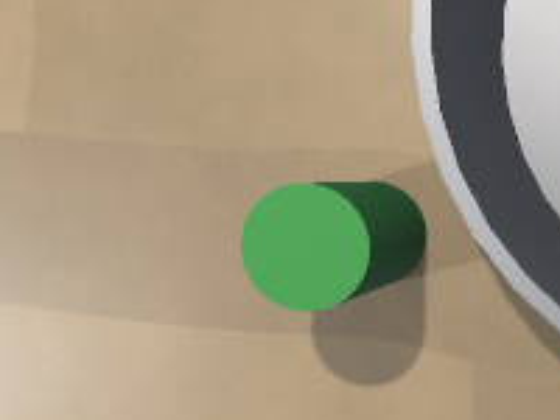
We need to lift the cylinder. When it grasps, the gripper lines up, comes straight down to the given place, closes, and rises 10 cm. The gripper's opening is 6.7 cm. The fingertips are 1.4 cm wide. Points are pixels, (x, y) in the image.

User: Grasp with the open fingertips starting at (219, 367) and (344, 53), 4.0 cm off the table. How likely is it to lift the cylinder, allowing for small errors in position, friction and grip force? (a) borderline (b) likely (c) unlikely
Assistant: a
